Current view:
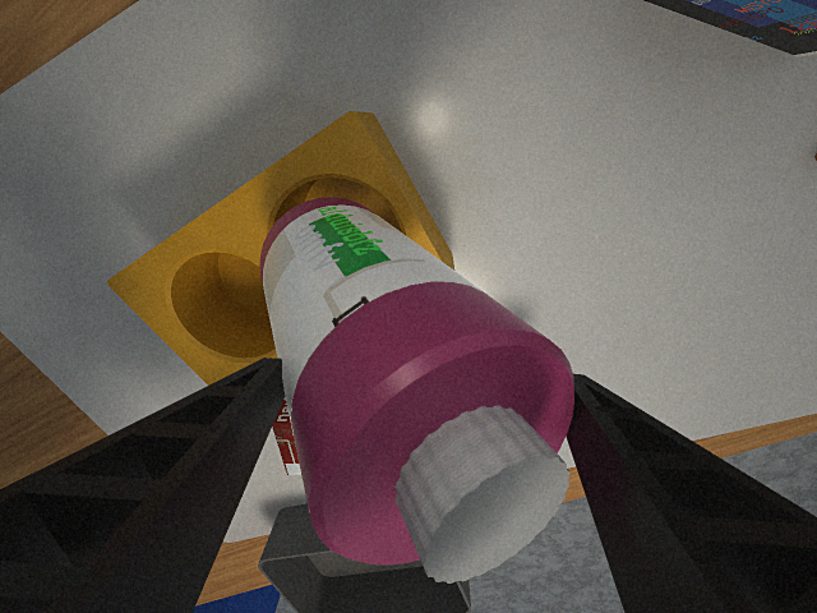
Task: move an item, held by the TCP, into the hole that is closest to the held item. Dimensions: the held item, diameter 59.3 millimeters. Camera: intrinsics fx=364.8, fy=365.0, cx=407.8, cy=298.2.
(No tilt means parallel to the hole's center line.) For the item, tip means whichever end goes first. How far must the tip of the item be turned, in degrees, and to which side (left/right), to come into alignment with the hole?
27 degrees, right
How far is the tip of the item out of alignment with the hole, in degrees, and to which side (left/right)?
27 degrees, left
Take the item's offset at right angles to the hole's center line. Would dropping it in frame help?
No
